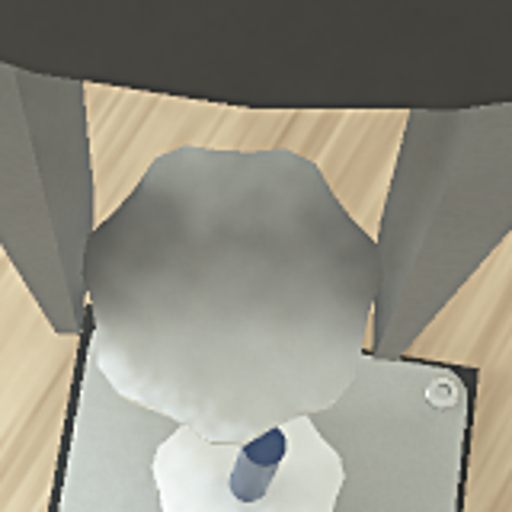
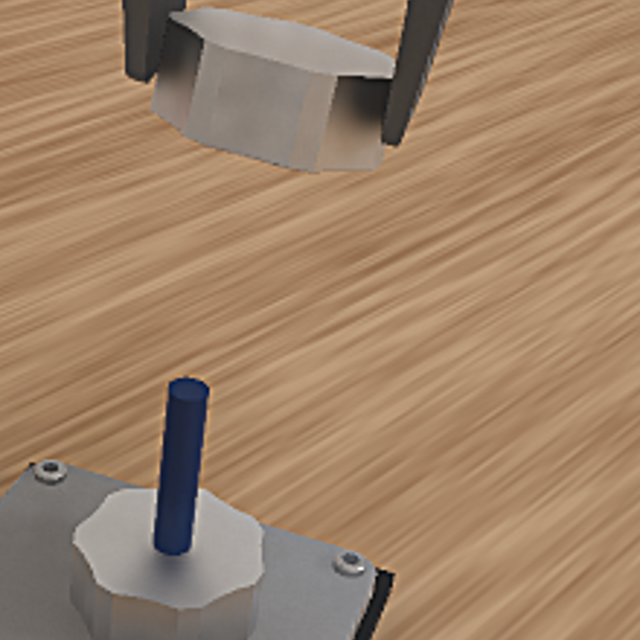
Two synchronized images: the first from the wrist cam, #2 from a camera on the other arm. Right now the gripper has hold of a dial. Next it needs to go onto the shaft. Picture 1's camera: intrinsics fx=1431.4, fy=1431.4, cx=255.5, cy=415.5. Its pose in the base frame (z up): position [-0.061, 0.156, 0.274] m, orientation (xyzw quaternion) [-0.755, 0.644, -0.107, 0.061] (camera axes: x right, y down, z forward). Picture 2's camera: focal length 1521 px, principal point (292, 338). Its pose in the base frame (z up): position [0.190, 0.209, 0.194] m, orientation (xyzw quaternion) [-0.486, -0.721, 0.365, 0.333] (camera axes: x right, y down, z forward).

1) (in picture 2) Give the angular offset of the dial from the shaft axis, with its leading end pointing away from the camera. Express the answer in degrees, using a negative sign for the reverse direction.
-9

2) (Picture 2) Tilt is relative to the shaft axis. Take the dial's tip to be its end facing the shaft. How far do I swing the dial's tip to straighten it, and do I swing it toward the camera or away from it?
9°, away from the camera

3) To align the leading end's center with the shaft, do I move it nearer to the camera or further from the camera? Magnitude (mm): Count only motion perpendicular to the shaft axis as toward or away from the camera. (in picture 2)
Further, 8 mm

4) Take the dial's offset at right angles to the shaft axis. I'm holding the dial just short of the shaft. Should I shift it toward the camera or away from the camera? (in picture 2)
I should shift it away from the camera.

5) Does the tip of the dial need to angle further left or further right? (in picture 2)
Further right

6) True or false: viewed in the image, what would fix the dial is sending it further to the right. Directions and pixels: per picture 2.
False

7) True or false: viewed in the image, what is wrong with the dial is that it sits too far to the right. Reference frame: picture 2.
True
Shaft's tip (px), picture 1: (264, 444)
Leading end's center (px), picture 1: (232, 305)
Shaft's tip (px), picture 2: (188, 388)
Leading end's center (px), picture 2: (267, 134)
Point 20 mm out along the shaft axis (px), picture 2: (200, 284)
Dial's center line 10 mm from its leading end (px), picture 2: (282, 67)
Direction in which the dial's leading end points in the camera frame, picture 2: [-0.23, 0.90, 0.36]
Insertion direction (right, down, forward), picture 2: [-0.12, 0.85, 0.51]
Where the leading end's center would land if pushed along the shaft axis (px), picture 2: (230, 419)
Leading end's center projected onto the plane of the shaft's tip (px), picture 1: (210, 403)
